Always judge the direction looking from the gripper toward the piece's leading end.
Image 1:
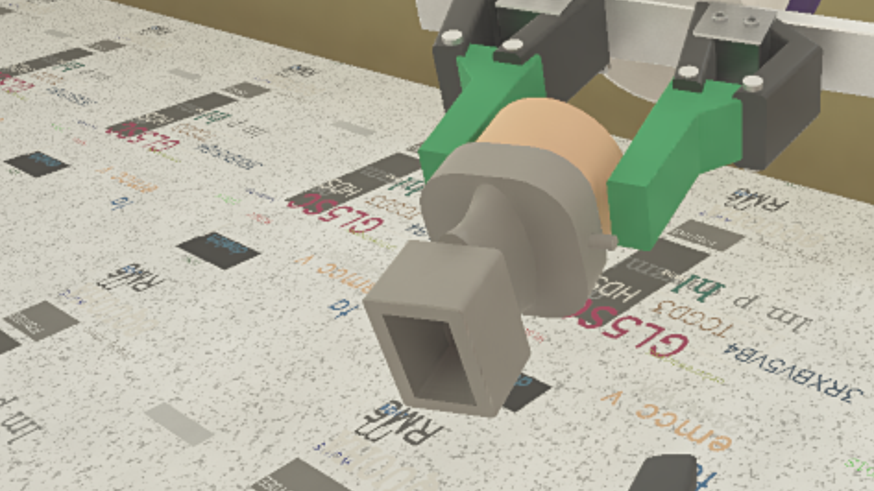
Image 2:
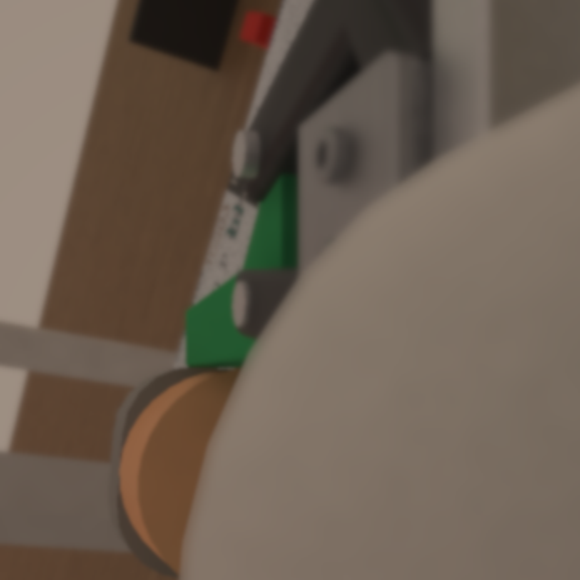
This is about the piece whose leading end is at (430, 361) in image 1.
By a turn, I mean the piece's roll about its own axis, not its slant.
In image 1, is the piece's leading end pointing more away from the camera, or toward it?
toward

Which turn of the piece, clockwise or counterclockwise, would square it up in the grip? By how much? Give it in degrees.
counterclockwise, 4°

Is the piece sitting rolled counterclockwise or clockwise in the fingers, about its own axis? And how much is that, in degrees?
clockwise, 4°
